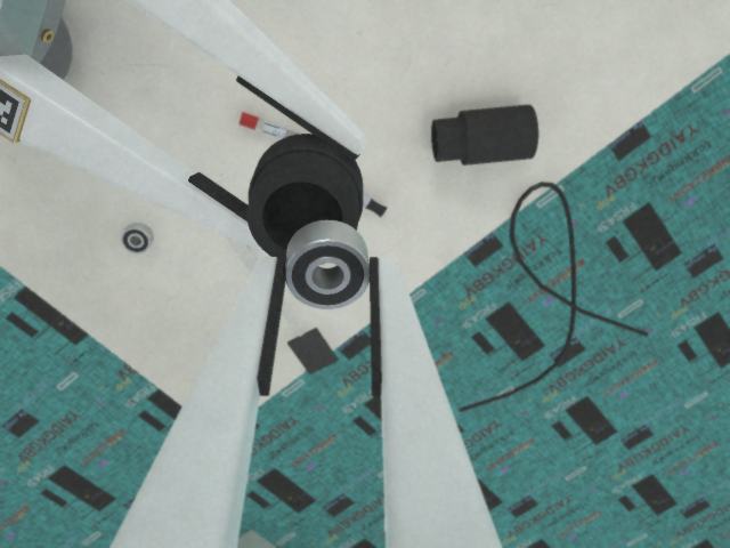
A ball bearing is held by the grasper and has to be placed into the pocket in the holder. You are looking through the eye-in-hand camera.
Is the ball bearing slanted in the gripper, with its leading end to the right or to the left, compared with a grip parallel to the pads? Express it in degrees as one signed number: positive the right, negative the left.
-4
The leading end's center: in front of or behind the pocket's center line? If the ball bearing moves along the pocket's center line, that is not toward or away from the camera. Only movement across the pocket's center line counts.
Behind
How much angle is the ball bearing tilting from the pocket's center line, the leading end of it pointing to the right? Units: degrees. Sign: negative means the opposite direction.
-4
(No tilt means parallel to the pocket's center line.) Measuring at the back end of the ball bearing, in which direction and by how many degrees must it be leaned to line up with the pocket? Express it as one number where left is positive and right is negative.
+4°
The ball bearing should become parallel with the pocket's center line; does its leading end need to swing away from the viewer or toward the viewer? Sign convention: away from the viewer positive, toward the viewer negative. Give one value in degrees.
2
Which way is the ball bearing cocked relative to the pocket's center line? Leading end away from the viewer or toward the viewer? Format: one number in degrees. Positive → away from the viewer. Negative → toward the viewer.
-2
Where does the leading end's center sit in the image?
(327, 255)
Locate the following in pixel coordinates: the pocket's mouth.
(302, 219)
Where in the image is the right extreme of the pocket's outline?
(342, 224)
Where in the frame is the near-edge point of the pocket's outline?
(307, 182)
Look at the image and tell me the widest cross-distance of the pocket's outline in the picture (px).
81 px
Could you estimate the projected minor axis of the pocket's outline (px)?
71 px
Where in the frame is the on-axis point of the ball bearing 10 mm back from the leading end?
(328, 275)
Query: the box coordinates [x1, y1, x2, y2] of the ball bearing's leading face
[286, 220, 367, 288]
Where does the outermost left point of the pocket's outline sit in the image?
(262, 213)
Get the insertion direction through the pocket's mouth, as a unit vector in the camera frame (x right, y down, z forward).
[-0.01, -0.53, 0.85]
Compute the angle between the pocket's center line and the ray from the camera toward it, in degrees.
27°
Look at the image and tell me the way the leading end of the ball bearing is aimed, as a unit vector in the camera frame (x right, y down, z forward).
[-0.07, -0.57, 0.82]
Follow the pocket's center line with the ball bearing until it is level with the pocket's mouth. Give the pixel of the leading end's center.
(329, 235)
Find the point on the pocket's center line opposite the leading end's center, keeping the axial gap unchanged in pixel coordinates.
(299, 238)
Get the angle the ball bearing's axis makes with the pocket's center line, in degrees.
5°
